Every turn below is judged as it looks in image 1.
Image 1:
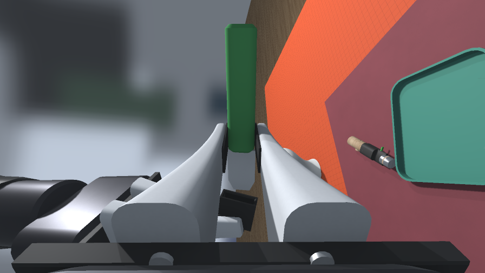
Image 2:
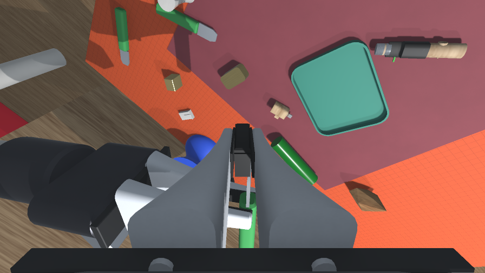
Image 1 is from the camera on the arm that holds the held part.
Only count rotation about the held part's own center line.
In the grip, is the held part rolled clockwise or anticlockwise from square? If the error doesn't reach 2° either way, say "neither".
Clockwise
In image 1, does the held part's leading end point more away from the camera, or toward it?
Away
